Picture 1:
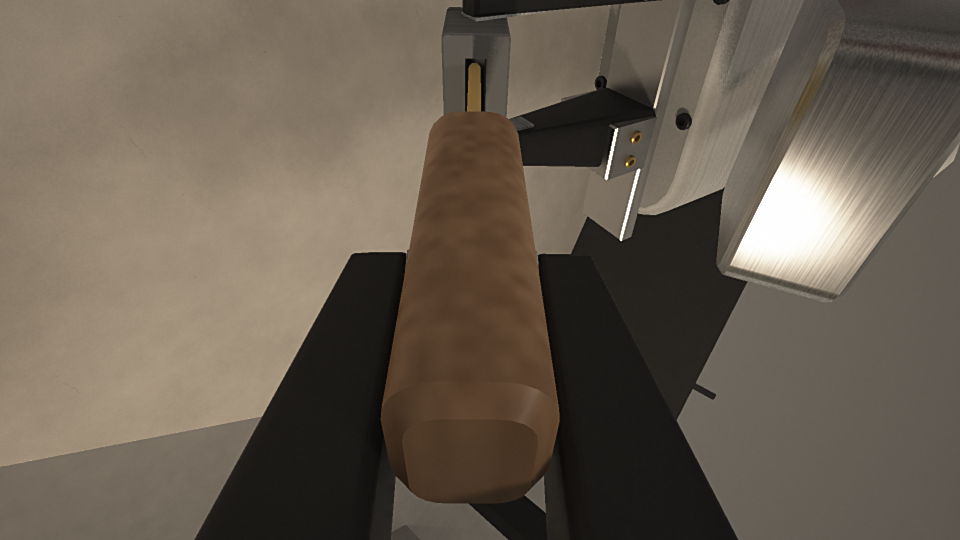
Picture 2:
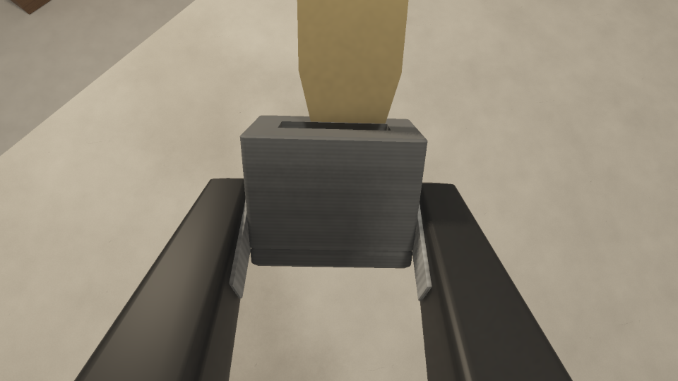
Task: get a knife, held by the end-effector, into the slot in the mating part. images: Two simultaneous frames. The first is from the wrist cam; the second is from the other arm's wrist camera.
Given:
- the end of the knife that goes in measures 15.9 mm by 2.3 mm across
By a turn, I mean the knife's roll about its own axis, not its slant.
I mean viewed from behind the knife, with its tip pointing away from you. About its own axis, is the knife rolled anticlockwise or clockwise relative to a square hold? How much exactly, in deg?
0°
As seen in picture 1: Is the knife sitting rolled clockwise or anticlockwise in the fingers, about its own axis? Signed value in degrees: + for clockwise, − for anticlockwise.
0
